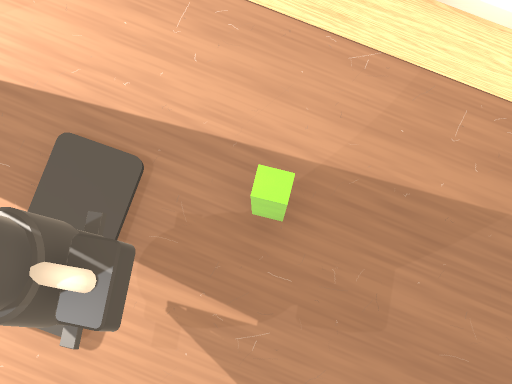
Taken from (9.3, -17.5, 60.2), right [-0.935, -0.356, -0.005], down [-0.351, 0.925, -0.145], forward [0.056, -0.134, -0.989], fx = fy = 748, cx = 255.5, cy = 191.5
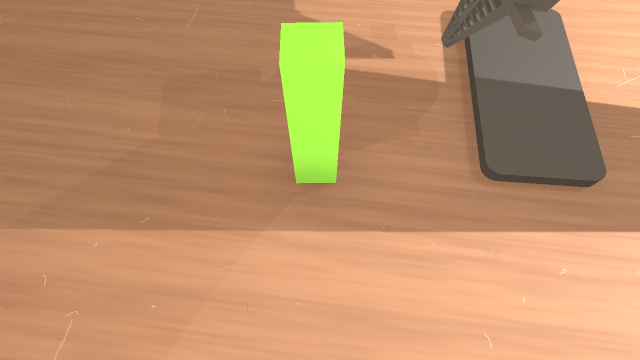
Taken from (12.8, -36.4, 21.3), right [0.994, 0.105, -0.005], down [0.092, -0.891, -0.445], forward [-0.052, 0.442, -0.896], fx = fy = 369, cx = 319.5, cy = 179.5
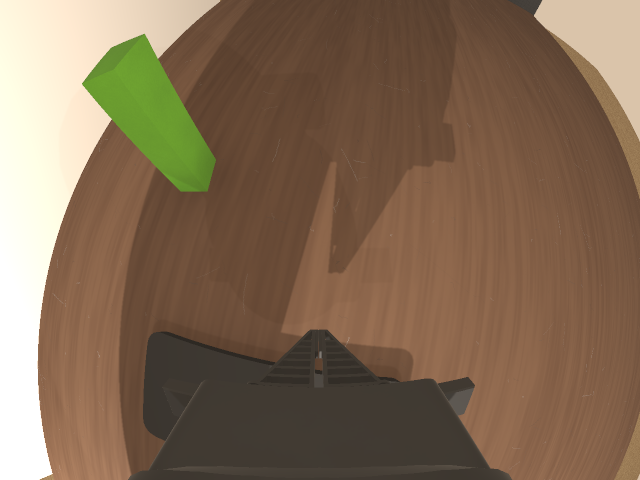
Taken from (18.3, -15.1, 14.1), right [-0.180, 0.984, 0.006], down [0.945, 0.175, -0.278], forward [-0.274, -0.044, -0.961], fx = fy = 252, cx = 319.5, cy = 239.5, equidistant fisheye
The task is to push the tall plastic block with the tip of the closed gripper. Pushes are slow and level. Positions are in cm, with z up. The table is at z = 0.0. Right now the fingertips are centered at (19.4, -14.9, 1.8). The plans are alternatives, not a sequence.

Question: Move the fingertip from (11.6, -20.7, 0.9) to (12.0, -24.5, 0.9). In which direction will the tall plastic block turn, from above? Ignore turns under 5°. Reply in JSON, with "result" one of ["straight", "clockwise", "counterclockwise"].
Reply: {"result": "clockwise"}

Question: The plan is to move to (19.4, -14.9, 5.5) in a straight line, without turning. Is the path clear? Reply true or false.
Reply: true

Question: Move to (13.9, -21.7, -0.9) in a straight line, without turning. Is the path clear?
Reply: No.

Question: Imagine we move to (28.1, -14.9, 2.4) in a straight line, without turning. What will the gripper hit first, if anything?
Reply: Nothing

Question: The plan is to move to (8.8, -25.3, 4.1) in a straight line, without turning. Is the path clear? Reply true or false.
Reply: false
